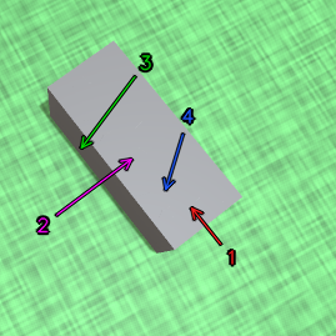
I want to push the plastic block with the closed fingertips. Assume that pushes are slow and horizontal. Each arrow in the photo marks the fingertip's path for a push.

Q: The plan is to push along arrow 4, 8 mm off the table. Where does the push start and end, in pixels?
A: From (183, 134) to (165, 189)

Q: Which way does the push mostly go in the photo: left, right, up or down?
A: down

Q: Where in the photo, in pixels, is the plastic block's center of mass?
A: (136, 152)

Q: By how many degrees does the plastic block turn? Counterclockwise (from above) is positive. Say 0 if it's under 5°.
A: -28
